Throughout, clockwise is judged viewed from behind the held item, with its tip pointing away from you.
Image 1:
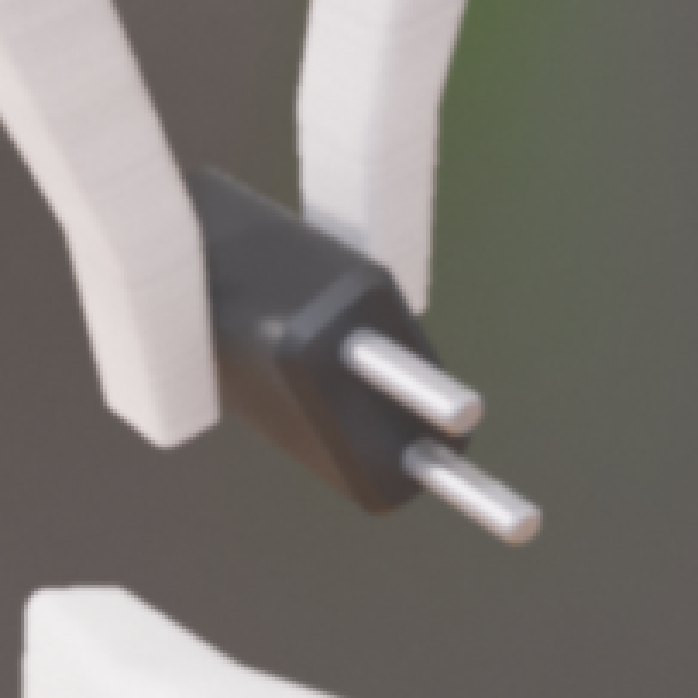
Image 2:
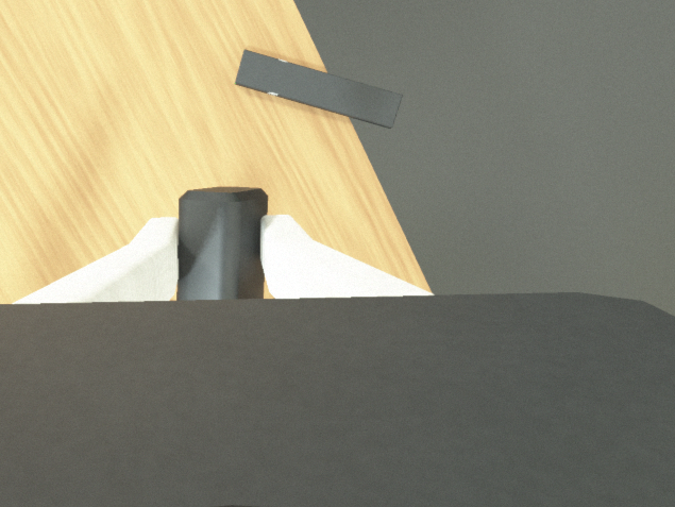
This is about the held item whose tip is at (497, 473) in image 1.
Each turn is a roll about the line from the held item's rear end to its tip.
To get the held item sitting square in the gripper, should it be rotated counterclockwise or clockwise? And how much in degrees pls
counterclockwise, 18 degrees
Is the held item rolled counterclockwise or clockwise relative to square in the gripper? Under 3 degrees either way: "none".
clockwise
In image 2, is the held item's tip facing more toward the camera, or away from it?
away
